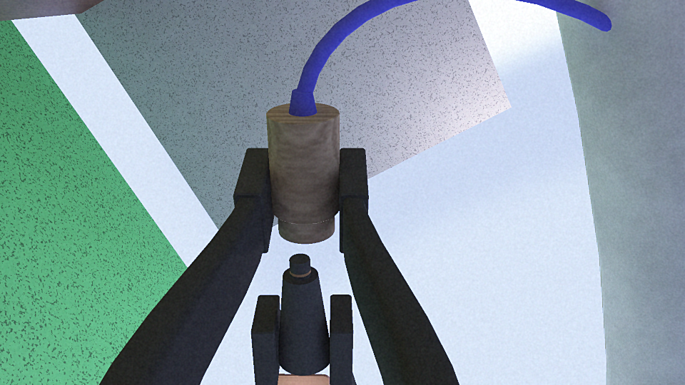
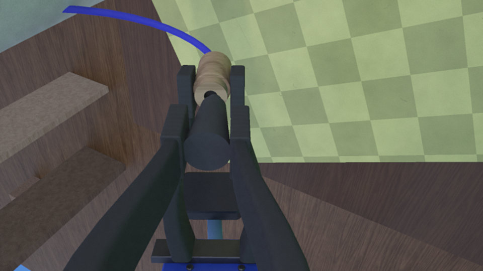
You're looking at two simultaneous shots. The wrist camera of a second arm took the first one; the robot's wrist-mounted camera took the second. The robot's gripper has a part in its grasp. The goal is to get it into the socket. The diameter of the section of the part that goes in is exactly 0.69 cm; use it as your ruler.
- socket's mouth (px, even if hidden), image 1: (306, 229)
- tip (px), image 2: (214, 100)
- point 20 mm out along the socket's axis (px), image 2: (207, 116)
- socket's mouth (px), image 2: (210, 96)
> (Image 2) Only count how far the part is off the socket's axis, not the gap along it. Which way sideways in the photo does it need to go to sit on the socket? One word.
left
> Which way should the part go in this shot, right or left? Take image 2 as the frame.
It should go left.
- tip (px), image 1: (299, 258)
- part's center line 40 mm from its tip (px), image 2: (206, 150)
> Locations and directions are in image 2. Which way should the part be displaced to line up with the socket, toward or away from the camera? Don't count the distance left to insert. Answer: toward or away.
away
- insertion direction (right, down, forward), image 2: [0.01, -0.57, 0.82]
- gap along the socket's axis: 14.3 mm
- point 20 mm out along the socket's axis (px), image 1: (308, 284)
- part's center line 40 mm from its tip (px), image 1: (305, 354)
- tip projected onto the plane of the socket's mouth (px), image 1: (298, 220)
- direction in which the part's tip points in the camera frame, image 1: [-0.02, -0.91, -0.42]
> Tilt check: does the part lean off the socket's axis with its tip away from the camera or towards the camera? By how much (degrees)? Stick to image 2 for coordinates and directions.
towards, 1 degree
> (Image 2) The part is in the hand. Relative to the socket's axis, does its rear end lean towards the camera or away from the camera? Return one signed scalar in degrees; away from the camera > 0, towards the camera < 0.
1
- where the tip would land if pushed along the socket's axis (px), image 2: (216, 86)
